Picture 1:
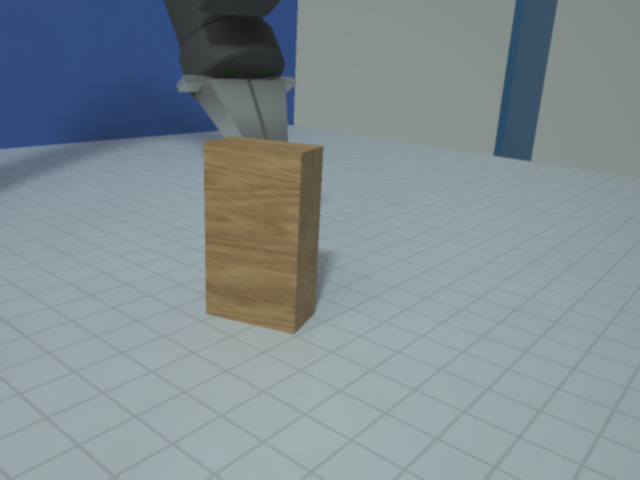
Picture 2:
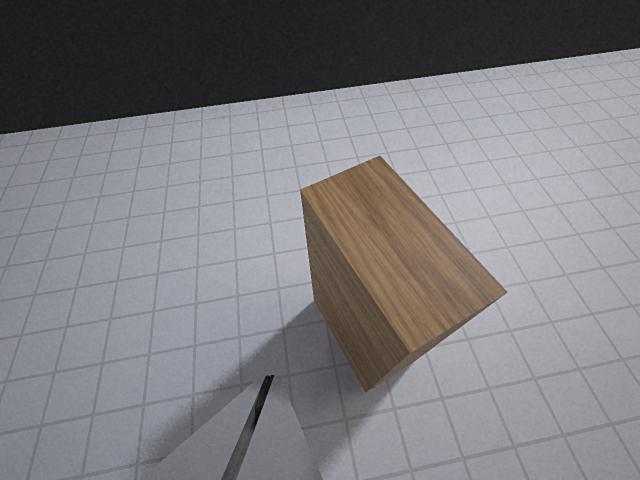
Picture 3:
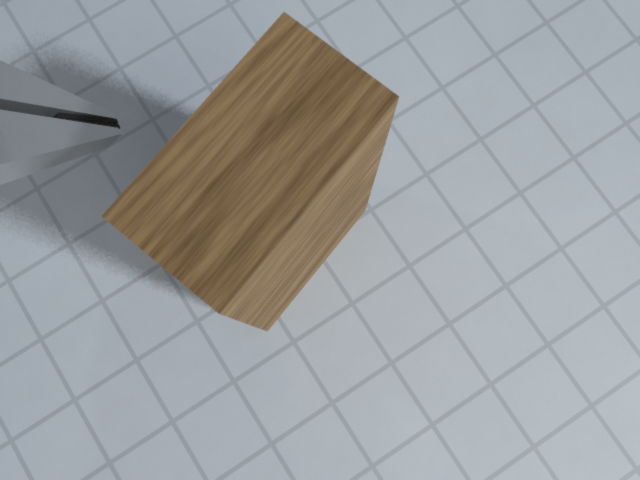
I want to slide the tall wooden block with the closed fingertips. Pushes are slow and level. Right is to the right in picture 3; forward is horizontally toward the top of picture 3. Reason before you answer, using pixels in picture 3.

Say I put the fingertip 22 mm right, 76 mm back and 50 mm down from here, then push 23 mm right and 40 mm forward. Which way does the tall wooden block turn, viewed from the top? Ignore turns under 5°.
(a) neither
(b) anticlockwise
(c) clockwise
Center of mass: (273, 212)
Path: (203, 374) to (266, 267)
The line of the push goes through the center of mass.
That leaves almost no lever to turn it.
Answer: a
